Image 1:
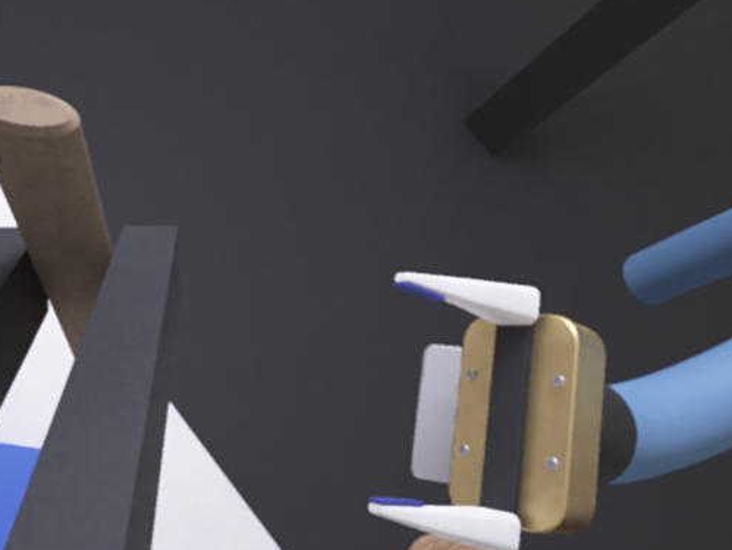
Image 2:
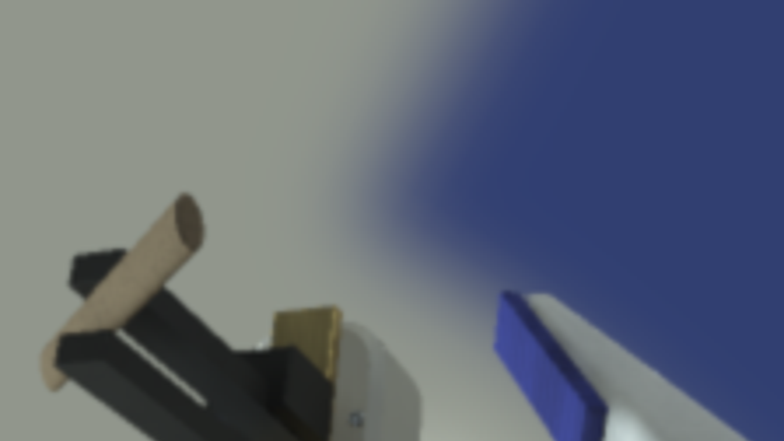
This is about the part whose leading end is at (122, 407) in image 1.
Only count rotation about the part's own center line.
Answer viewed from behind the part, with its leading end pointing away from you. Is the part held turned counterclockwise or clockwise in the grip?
clockwise

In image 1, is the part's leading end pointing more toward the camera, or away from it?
away

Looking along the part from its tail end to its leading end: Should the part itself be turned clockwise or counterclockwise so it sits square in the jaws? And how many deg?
17° counterclockwise

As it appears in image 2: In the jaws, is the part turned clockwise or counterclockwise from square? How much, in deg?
17° counterclockwise
